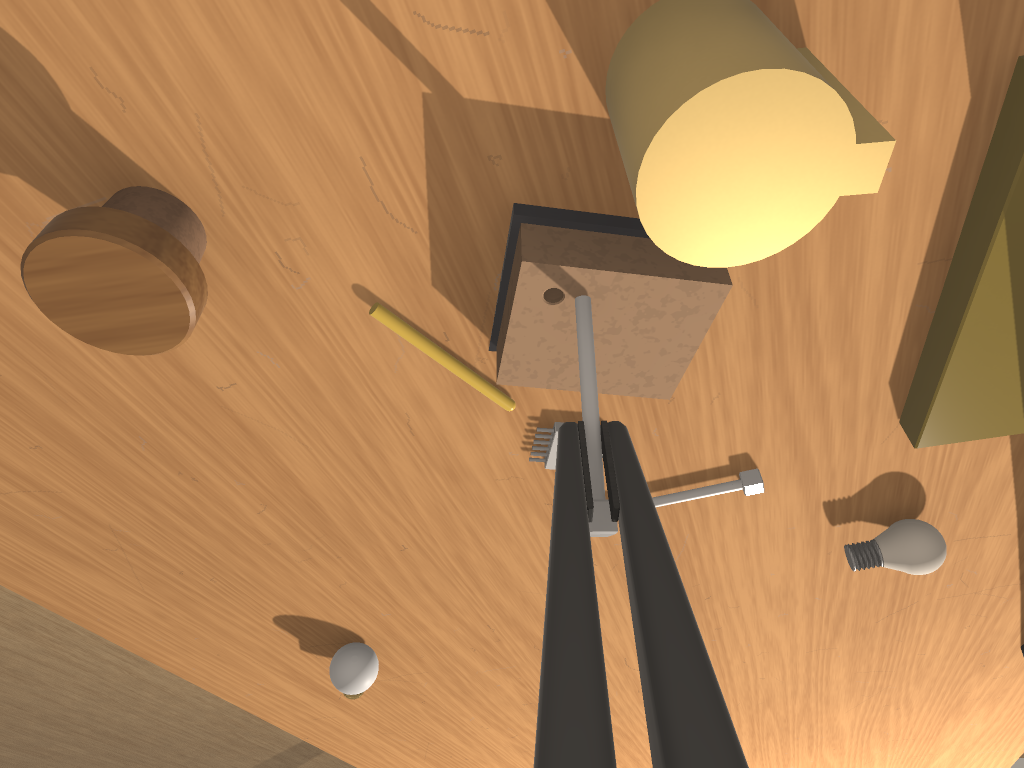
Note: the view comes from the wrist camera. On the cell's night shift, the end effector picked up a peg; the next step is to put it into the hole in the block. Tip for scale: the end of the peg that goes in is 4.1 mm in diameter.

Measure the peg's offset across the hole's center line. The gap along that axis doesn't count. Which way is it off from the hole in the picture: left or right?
Right

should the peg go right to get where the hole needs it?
no

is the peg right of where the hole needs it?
yes

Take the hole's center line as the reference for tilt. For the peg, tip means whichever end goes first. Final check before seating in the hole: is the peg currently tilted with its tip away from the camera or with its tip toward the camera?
It is tilted with its tip 20.3° toward the camera.

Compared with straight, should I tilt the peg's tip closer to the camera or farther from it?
Farther from the camera.

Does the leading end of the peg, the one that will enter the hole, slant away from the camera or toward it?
toward

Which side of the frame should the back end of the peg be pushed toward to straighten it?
Right

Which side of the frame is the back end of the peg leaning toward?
Left

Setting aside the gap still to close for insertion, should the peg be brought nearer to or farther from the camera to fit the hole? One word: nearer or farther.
nearer

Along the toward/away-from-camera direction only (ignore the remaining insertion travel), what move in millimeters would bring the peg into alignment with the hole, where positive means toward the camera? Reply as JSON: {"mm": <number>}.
{"mm": 1.2}
